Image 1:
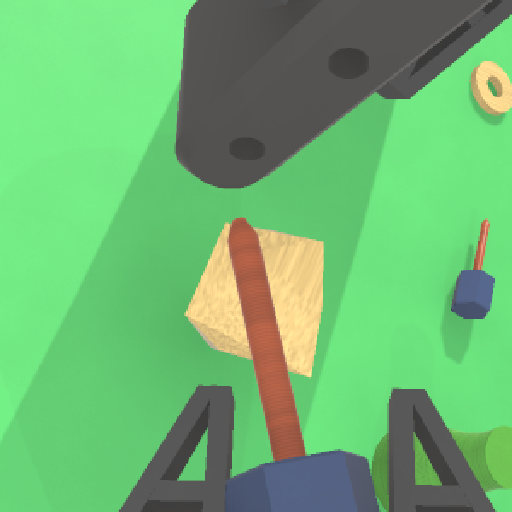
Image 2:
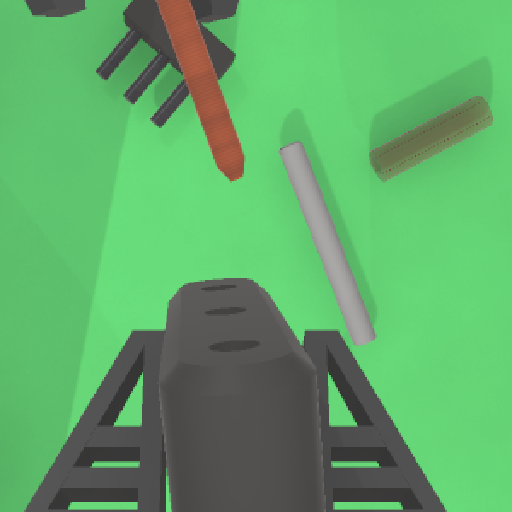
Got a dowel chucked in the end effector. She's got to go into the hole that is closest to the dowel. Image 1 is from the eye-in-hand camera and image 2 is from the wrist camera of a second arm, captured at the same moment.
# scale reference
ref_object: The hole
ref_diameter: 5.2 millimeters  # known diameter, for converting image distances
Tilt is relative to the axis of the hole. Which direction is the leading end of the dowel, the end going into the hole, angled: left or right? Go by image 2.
right

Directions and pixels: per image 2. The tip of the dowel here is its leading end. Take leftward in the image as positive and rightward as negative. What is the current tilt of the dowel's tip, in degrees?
-15°

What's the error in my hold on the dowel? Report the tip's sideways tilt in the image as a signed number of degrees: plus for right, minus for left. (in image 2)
15°

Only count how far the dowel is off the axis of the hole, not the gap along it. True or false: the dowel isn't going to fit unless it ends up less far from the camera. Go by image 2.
False

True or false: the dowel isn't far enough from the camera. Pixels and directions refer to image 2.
True

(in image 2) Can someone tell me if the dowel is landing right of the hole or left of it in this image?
It's landing right of it.

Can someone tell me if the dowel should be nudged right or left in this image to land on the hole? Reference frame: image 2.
It should be nudged left.

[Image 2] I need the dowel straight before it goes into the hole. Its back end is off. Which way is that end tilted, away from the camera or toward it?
Toward the camera.

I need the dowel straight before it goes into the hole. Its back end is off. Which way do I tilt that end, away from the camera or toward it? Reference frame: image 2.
Away from the camera.
